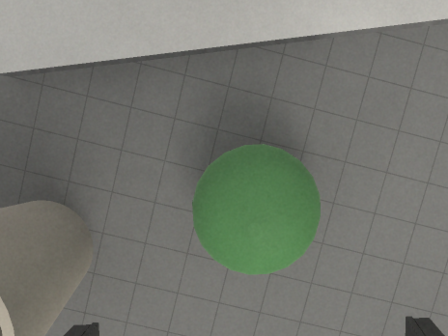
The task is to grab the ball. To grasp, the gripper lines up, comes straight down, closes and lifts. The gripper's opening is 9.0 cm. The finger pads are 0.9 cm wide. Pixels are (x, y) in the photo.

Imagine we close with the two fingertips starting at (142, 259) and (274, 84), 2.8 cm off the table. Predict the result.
It slips out as the fingers close.
